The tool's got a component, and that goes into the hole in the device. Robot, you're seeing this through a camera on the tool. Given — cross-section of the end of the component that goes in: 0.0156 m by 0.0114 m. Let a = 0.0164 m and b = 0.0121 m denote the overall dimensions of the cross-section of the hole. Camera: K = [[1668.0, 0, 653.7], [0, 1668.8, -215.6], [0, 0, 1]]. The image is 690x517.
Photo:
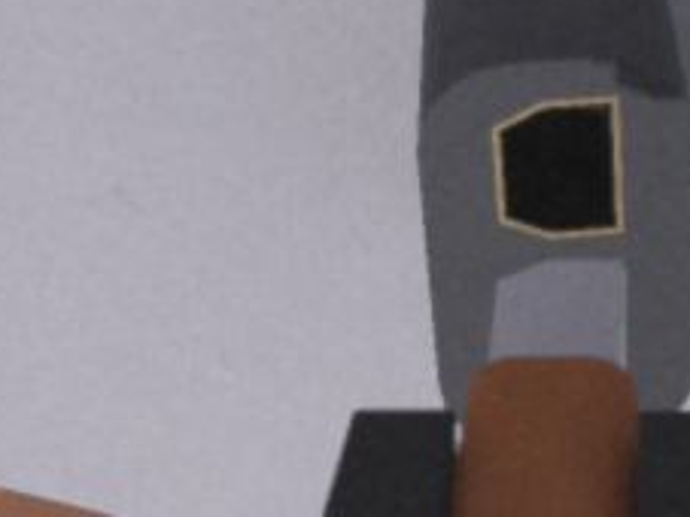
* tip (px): (562, 326)
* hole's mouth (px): (558, 170)
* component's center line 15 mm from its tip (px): (553, 454)
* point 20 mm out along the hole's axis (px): (568, 295)
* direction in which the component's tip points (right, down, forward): [0.00, -0.41, 0.91]
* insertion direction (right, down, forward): [-0.10, -0.39, 0.91]
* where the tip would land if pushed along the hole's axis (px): (548, 144)
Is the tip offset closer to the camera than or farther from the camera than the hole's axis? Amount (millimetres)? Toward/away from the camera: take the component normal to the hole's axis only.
closer, 3.5 mm
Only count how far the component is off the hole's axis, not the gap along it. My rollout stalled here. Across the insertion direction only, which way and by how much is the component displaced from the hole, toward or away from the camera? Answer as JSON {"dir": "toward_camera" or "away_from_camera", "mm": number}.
{"dir": "toward_camera", "mm": 3.5}
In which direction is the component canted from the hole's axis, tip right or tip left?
right
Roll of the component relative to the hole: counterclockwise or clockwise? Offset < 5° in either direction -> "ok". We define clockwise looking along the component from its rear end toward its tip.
ok
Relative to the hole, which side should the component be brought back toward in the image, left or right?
Right
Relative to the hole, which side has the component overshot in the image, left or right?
Left
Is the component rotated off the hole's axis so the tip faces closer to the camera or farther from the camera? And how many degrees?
closer, 1°
